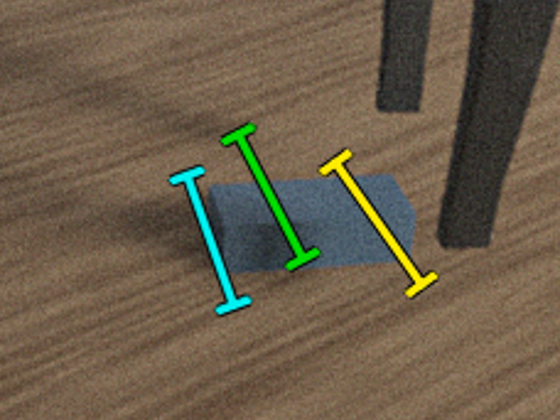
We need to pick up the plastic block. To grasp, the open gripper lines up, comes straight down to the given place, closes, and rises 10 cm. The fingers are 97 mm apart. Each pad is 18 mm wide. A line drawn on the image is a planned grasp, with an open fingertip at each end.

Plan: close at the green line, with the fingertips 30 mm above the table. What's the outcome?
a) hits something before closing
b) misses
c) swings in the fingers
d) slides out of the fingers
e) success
b
